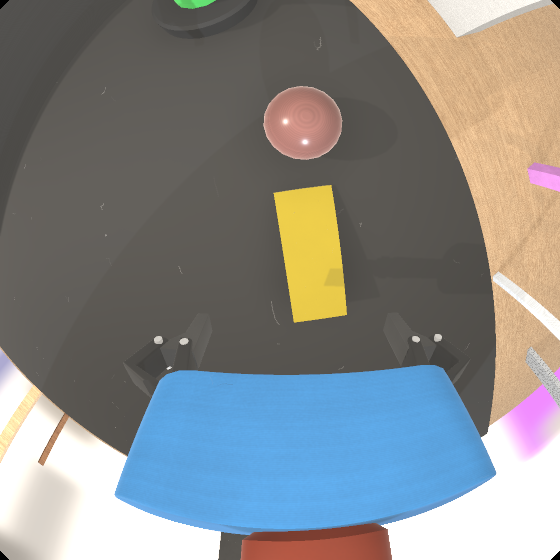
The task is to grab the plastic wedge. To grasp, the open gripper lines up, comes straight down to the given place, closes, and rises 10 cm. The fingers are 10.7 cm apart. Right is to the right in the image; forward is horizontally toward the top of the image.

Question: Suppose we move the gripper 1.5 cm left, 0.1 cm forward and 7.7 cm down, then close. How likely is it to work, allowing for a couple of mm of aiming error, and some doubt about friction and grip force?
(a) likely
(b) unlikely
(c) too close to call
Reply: c

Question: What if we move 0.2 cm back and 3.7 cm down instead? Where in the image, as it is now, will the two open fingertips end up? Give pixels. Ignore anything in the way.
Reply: (223, 294) and (368, 294)

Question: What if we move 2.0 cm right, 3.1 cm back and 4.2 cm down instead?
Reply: (253, 322) and (381, 320)

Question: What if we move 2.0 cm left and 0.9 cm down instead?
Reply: (186, 313) and (352, 314)

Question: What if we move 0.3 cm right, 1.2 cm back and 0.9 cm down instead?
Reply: (221, 328) and (381, 327)

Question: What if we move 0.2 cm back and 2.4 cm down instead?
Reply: (219, 303) and (373, 303)

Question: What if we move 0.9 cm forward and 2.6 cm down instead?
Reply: (218, 288) and (375, 288)

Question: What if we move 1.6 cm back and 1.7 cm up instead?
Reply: (208, 360) and (387, 358)

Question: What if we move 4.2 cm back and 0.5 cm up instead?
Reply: (219, 374) and (372, 373)
